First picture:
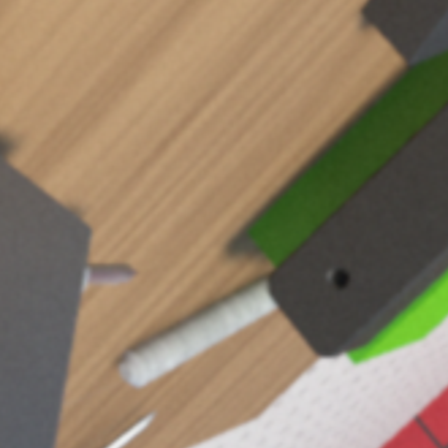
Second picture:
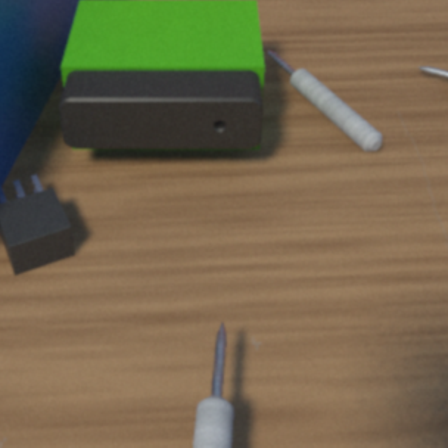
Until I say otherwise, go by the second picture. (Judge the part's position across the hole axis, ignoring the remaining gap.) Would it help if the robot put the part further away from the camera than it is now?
No
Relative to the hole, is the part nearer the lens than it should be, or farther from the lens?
Farther
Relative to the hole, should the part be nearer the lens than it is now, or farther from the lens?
Nearer
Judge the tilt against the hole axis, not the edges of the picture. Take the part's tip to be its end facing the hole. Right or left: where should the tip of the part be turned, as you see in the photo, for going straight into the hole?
left
